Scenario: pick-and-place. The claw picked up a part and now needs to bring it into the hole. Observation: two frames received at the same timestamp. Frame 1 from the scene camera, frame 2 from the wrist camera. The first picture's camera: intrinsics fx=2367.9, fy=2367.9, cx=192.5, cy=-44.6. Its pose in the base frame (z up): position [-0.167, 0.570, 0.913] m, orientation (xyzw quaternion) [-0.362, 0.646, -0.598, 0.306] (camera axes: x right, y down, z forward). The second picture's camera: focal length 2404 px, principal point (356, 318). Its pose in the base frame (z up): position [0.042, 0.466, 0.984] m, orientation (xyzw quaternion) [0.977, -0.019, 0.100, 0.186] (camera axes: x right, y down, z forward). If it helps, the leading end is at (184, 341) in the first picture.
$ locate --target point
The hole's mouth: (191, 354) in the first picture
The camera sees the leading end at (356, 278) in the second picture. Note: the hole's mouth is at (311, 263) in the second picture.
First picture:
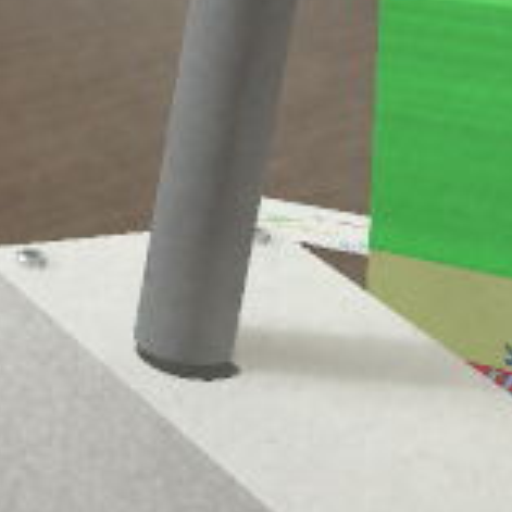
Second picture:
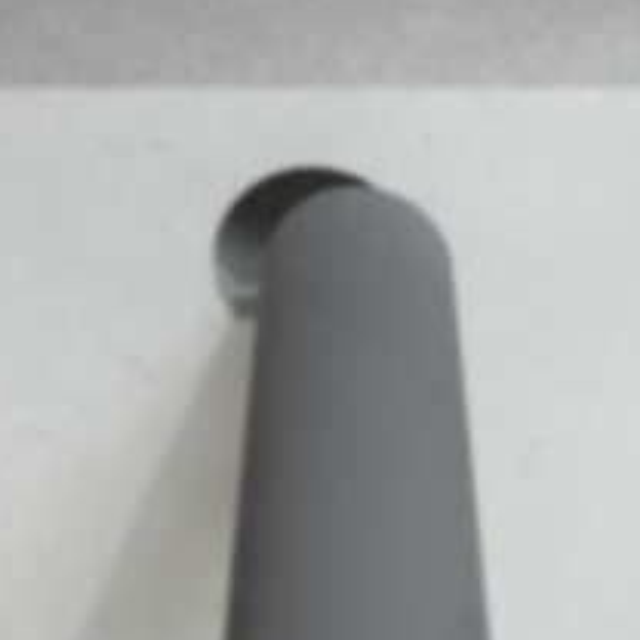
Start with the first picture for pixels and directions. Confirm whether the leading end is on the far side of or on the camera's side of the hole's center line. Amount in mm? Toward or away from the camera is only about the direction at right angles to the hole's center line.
Far side, 3 mm
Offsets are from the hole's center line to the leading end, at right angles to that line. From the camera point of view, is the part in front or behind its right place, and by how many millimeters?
Behind, 3 mm
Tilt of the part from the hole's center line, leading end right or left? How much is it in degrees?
Left, 1°
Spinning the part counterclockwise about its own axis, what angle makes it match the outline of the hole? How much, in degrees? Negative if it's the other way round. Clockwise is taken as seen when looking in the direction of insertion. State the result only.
1
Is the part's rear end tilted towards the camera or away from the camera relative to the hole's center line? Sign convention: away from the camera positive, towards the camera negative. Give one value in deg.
1
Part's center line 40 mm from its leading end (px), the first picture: (238, 36)
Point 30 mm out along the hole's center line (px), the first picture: (228, 126)
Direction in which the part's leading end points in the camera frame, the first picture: [-0.16, 0.95, 0.25]
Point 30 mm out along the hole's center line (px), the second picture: (300, 453)
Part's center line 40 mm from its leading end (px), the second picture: (356, 565)
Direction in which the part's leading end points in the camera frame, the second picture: [0.00, -0.38, 0.92]
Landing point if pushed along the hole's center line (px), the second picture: (356, 276)
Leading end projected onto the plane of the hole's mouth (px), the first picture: (184, 343)
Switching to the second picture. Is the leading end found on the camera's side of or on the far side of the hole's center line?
Far side
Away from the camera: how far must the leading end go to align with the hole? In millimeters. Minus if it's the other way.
-1
